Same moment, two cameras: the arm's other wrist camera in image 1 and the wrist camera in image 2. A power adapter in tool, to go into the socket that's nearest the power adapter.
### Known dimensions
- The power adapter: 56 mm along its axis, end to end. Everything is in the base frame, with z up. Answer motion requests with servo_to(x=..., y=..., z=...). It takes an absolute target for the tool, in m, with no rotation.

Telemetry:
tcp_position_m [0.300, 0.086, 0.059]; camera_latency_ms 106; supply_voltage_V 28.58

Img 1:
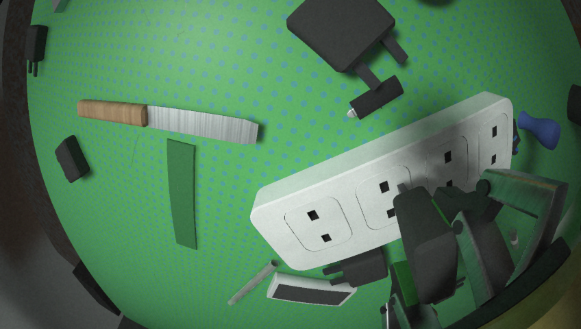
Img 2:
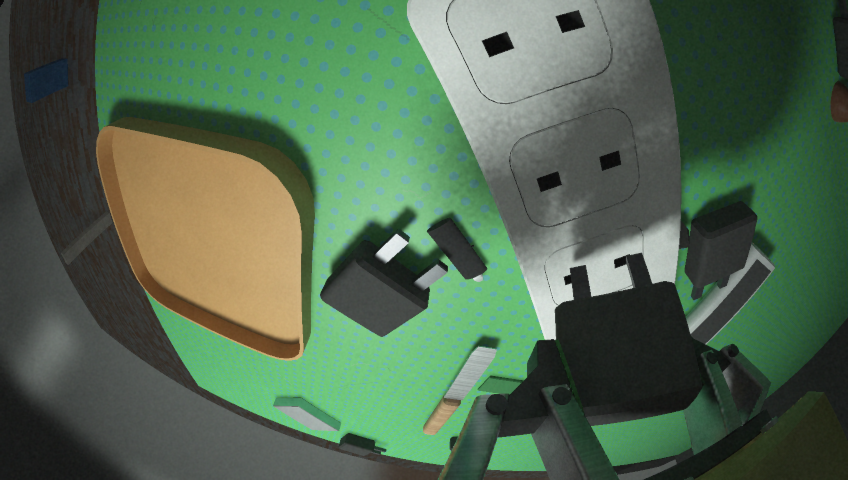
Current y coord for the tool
0.086 m
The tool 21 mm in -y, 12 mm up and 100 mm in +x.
servo_to(x=0.400, y=0.065, z=0.071)
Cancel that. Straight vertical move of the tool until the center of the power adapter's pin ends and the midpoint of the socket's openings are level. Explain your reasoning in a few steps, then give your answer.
Now at [0.300, 0.086, 0.059]
Move by [0.000, 0.000, -0.006]
x: 0.300 + 0.000 = 0.300
y: 0.086 + 0.000 = 0.086
z: 0.059 - 0.006 = 0.053
Answer: servo_to(x=0.300, y=0.086, z=0.053)
